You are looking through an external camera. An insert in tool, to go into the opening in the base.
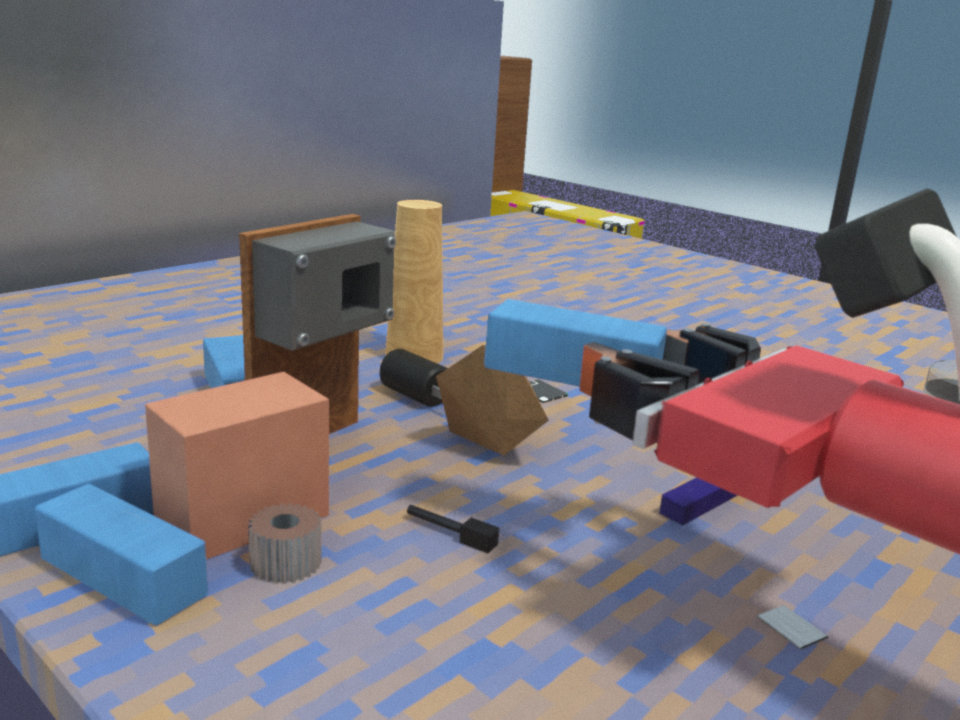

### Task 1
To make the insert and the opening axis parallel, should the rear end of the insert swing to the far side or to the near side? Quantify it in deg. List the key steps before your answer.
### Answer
If it were straight, the insert would be seen about 56° from end-on
It's seen about 73° from end-on
Its rear end leans 73 - 56 = 17° to the far side, so its tip points to the near side
Answer: near side, 17°

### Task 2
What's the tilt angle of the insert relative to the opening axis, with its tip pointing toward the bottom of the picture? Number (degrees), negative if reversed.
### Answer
+6

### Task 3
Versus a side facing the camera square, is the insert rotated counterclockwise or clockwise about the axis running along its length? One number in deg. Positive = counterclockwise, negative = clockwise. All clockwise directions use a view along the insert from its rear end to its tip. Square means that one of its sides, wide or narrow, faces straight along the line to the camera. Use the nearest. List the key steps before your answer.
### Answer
Across its tip, its midline runs from (493, 357) to (497, 307)
Square to the camera, that would run from (490, 358) to (499, 306)
So it's rolled about 20° counterclockwise
Answer: +20

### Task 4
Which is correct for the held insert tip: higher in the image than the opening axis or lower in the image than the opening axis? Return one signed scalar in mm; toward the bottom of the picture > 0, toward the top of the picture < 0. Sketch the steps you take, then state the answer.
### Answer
Tip at (495, 332), opening at (361, 291)
Gap along the axis ≈ 93.7 mm
Pushed straight in, it lands at (361, 291)
Its miss has a component of 0.3 px toward the top of the picture
Scale that way ≈ 1.79 px/mm
Offset = 0.3 / 1.79 = 0.2 mm
Answer: -0.2
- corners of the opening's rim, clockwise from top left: (341, 270), (380, 261), (379, 311), (341, 322)
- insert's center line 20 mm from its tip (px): (533, 339)
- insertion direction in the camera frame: [-0.79, -0.26, 0.56]
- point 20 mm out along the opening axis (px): (387, 299)
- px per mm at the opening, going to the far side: 1.2
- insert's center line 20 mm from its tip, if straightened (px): (527, 342)
